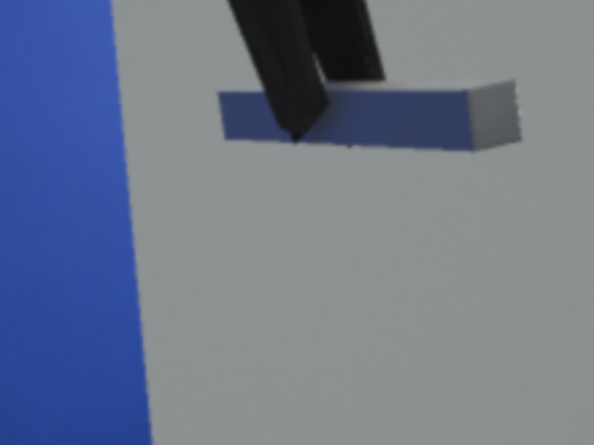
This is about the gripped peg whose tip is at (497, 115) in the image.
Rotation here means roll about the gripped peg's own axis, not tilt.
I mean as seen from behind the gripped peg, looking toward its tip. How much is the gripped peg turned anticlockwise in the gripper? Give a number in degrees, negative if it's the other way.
-14
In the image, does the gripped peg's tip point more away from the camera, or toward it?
Toward
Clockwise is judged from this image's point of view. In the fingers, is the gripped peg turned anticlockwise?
Yes
